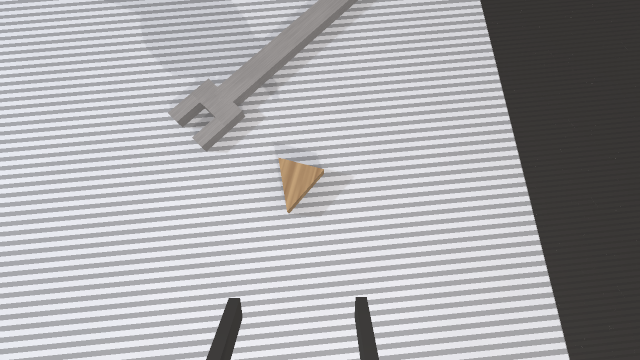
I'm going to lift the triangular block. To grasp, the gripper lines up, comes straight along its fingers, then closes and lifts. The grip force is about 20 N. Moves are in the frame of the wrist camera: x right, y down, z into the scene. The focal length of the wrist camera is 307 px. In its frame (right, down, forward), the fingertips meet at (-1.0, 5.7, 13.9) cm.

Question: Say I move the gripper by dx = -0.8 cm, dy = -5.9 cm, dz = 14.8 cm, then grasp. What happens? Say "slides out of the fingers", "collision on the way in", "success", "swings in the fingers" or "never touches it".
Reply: slides out of the fingers

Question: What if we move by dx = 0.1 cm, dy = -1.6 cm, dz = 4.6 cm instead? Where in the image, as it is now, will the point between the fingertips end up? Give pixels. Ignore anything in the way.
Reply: (304, 248)

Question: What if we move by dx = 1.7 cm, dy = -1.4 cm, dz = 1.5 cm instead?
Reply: (334, 265)
